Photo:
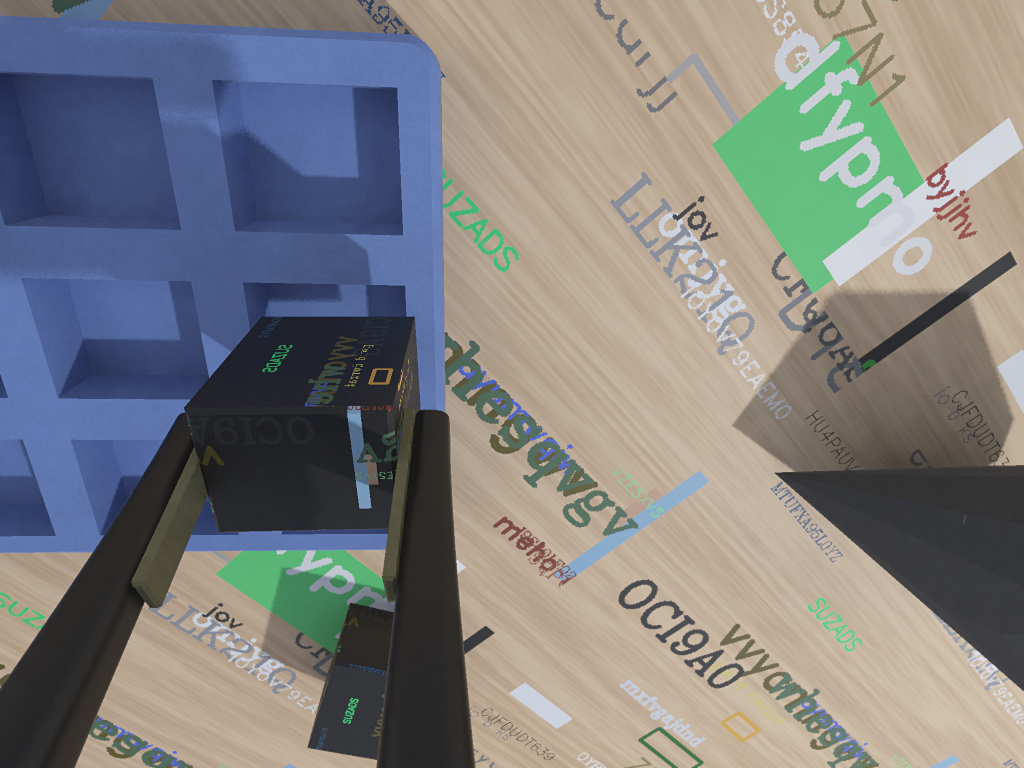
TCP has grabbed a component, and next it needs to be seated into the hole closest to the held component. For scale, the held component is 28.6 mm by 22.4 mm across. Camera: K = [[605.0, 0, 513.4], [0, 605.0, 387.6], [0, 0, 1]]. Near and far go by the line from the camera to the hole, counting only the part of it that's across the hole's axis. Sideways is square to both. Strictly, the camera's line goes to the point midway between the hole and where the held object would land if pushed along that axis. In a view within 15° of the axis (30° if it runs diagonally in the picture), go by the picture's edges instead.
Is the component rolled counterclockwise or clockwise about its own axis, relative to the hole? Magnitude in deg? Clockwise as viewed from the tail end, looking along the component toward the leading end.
1° counterclockwise
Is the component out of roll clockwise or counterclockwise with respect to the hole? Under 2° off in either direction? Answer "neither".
neither
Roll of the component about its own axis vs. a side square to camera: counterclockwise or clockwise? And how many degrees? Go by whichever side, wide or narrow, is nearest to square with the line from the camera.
26° counterclockwise
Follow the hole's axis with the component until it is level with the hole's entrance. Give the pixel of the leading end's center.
(356, 347)
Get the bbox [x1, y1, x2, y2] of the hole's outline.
[242, 282, 409, 401]
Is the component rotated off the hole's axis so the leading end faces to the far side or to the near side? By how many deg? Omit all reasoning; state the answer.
3° to the near side
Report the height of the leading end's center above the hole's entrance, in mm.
12
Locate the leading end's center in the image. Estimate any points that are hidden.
(346, 367)
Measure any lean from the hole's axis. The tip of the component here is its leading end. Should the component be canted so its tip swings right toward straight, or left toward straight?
Right
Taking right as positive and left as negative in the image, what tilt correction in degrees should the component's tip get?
2°
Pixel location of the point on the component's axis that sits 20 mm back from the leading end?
(323, 419)
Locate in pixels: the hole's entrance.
(330, 344)
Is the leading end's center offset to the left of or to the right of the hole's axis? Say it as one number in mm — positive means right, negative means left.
5
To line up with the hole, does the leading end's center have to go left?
yes
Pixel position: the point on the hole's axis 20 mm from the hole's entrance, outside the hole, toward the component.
(306, 382)
